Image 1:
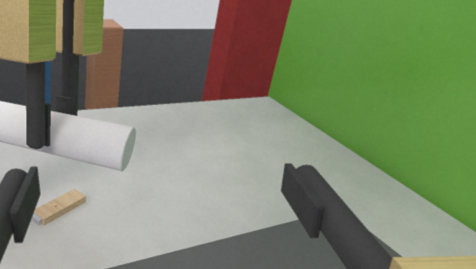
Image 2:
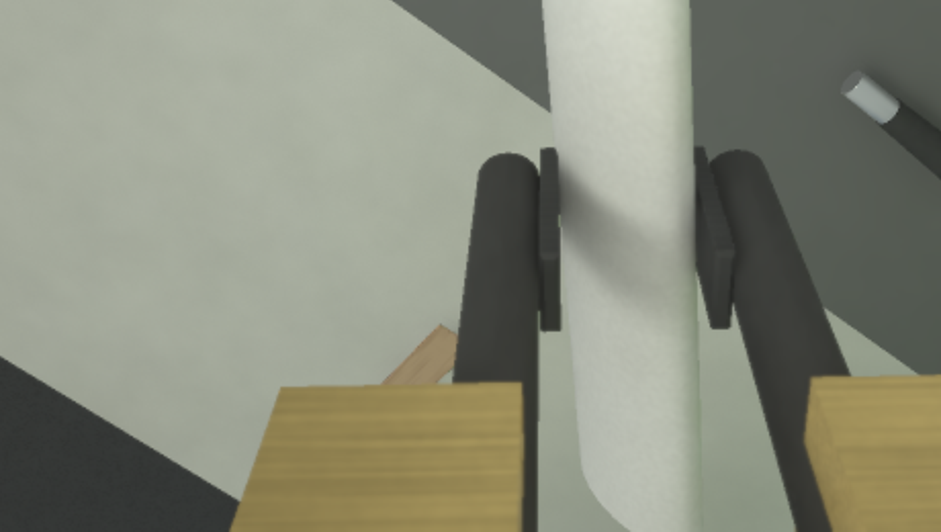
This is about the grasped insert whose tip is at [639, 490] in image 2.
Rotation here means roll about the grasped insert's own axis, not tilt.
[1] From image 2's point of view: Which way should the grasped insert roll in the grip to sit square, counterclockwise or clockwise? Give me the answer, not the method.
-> clockwise
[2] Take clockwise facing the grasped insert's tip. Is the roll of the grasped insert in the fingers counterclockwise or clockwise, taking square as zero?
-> clockwise
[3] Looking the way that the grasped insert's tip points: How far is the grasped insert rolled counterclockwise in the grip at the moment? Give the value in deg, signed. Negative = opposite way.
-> +32
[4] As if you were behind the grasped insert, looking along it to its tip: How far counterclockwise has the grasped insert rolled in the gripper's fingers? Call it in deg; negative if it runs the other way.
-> +32
